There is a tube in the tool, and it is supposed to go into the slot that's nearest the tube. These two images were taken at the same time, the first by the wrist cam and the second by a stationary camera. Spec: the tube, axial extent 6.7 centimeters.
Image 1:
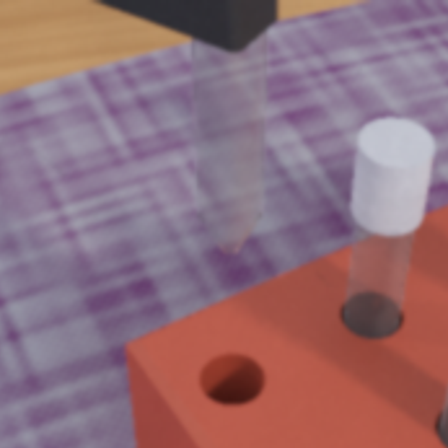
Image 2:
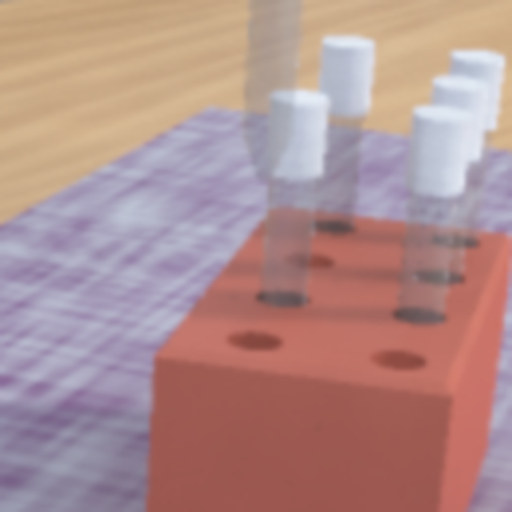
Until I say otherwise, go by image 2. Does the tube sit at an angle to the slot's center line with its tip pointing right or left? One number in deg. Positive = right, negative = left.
0
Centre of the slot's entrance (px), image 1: [232, 379]
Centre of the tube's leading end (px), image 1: [230, 248]
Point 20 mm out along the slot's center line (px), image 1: [233, 292]
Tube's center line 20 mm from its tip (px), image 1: [229, 138]
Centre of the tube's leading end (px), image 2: [263, 178]
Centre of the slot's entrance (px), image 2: [254, 341]
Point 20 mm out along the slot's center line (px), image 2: [262, 229]
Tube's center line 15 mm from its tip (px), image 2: [270, 89]
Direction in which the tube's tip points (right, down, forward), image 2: [-0.06, 0.86, 0.51]
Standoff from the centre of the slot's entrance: 28.9 mm
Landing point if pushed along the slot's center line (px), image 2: [252, 341]
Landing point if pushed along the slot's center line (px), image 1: [229, 378]

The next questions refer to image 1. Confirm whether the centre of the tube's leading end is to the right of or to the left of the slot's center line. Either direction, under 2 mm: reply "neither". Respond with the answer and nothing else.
neither
